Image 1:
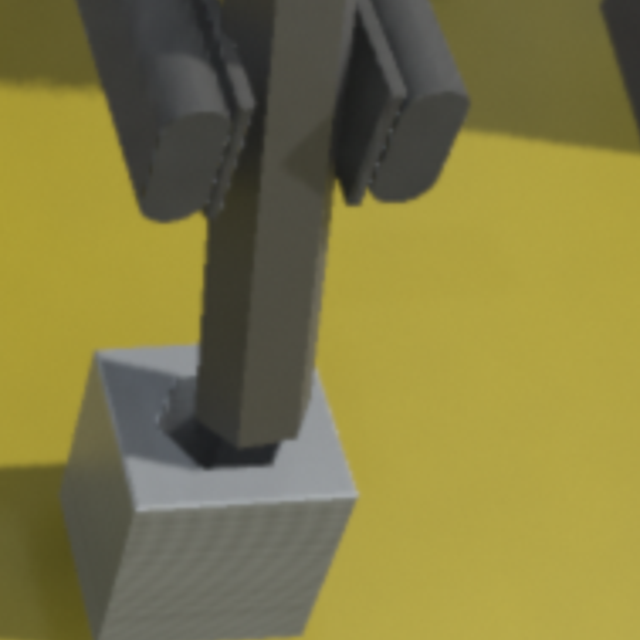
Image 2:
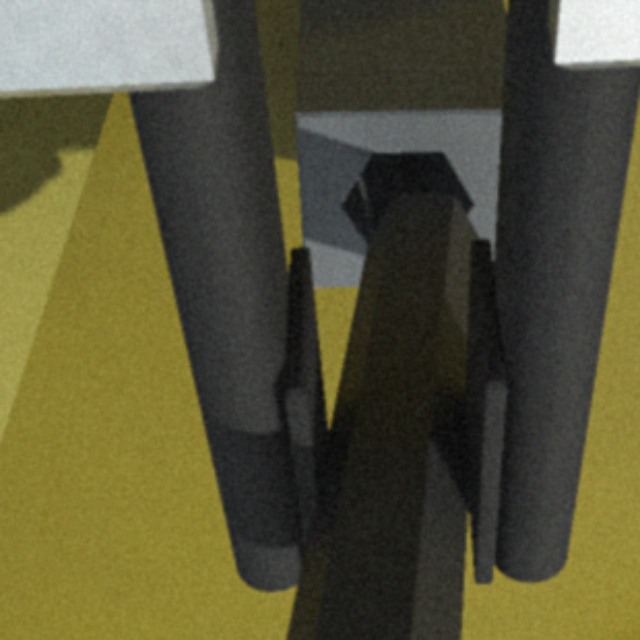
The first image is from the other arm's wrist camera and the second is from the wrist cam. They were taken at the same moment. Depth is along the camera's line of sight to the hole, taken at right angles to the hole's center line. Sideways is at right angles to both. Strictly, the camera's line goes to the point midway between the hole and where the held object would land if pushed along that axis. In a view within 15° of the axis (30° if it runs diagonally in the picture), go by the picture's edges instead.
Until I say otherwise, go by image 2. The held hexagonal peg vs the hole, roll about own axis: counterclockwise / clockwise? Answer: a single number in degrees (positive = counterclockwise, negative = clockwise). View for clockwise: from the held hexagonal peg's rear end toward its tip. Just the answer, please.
+2

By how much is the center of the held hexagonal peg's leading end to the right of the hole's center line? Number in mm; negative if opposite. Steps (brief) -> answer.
Tip at [425, 241], hole at [407, 206]
Gap along the axis ≈ 4.5 mm
Pushed straight in, it lands at [423, 219]
Its miss has a component of 15.3 px right
Scale that way ≈ 8.24 px/mm
Offset = 15.3 / 8.24 = 1.9 mm
So: +1.9

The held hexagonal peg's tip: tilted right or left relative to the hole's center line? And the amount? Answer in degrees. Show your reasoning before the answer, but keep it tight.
Tip at [425, 241]
50 mm back along its center line: [391, 498]
If it were straight, that would be at [447, 556]
The difference has a component of 51.1 px left
At about 10.98 px/mm, that's 51.1 / 10.98 = 4.7 mm
Its rear end leans asin(4.7 / 50) = 5° that way, so its tip points right
So: right, 5°

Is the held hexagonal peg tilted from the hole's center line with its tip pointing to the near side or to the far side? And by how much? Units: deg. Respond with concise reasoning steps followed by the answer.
Tip at [425, 241]
50 mm back along its center line: [391, 498]
If it were straight, that would be at [447, 556]
The difference has a component of 55.4 px to the near side
At about 7.41 px/mm, that's 55.4 / 7.41 = 7.5 mm
Its rear end leans asin(7.5 / 50) = 9° that way, so its tip points to the far side
So: far side, 9°

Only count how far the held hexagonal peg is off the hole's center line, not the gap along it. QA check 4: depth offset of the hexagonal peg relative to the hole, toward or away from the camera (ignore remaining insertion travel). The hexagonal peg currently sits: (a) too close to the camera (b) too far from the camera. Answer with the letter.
b

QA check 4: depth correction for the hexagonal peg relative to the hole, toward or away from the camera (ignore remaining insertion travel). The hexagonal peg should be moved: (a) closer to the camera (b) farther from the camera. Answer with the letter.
a

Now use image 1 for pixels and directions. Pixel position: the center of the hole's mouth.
[223, 419]

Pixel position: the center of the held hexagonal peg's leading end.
[252, 407]

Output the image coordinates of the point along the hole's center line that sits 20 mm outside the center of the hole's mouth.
[259, 308]

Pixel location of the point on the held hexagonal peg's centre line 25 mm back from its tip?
[267, 242]

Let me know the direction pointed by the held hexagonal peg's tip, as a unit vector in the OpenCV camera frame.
[0.10, 0.72, 0.69]

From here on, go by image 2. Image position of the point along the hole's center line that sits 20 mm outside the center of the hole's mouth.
[413, 309]

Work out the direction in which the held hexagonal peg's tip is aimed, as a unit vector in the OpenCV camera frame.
[0.10, -0.69, 0.72]

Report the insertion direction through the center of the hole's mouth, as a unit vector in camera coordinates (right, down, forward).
[-0.01, -0.78, 0.62]

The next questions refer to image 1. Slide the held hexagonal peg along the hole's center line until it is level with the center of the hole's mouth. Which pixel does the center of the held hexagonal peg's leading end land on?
[244, 431]
